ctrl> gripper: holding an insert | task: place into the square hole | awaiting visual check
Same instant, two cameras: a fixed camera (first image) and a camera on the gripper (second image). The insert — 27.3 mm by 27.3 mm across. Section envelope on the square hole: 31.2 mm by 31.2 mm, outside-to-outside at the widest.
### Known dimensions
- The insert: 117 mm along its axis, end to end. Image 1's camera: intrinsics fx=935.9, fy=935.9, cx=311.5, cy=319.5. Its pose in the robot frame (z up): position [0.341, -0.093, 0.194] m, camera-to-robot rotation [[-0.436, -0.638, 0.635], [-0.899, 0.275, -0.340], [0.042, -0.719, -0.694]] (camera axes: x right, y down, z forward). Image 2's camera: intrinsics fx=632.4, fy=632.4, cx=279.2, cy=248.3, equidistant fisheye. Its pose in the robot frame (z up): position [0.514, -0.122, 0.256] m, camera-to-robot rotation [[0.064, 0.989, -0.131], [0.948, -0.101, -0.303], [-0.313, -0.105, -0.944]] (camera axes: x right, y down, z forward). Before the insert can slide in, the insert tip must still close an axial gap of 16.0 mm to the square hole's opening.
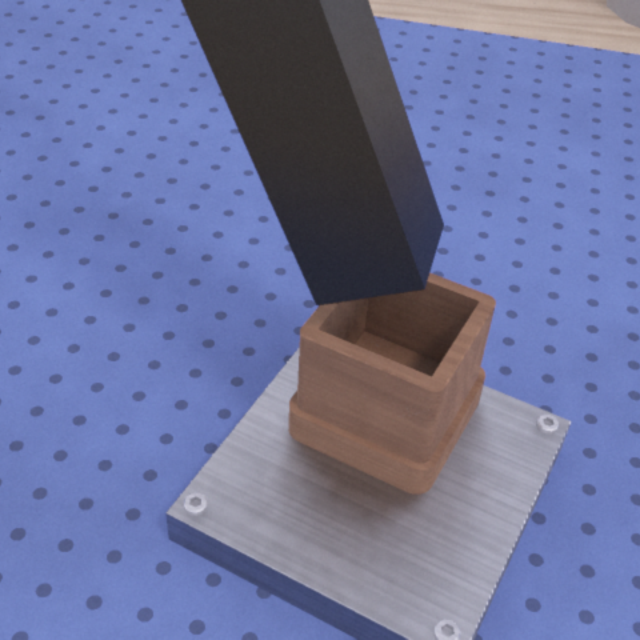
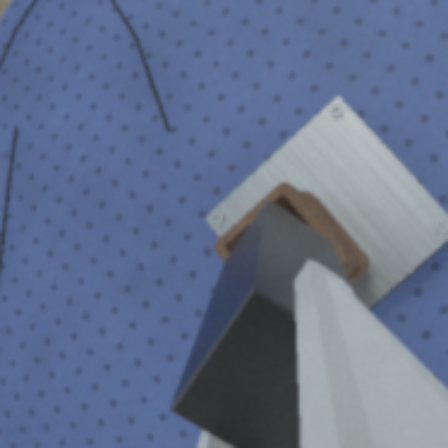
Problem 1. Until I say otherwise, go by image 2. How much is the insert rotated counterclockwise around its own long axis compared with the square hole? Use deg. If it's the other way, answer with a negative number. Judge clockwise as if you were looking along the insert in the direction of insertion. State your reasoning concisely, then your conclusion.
Across its tip, its midline runs from [246, 231] to [309, 272]
Matched to the square hole, that would run from [252, 224] to [303, 278]
So it's rolled about 14° counterclockwise
Answer: 14

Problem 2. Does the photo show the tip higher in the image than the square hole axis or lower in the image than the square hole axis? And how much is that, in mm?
0.5 mm lower

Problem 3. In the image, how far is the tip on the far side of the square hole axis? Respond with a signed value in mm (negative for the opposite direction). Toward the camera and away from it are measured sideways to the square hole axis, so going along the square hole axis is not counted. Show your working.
Image 2: tip at [278, 251], square hole at [277, 250]
Image 1: tip at [382, 266], square hole at [400, 314]
Let g be the gap along the axis, d the offset away from image 2's camera, and s the offset downward in image 2
s ≈ 0.5 mm
In image 2 it looks -0.5 mm out along the axis: 0.33 g + 0.94 d = -0.5
In image 1 it looks 11.1 mm out along the axis: 0.73 g + 0.15 d + 0.67 s = 11.1
Solving: g = 16.0 mm, d = -6.2 mm
Answer: -6.2

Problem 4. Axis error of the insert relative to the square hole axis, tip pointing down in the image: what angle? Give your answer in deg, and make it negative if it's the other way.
-11

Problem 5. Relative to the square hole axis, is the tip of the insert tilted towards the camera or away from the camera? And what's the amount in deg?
23° away

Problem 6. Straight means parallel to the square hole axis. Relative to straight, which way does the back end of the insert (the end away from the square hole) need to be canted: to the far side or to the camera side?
Far side
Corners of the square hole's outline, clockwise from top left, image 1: [372, 260], [479, 301], [431, 376], [317, 329]
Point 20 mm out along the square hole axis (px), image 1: [409, 254]
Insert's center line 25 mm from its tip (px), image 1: [347, 177]
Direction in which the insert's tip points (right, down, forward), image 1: [0.35, 0.78, 0.51]
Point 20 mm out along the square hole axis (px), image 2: [259, 244]
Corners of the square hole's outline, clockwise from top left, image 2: [223, 246], [282, 192], [333, 254], [271, 308]
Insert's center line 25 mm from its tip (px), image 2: [277, 268]
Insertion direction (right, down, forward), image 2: [0.31, 0.11, 0.94]
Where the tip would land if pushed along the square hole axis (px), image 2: [291, 256]
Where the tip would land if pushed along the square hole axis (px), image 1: [376, 313]

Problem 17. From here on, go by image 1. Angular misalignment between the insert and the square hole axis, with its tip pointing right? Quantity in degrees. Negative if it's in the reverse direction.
24

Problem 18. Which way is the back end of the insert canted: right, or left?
It's canted left.

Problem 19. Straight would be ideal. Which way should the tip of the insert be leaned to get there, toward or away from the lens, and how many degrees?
Away from the lens, 7°

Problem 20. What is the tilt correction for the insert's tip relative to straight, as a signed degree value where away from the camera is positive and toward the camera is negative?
+7°
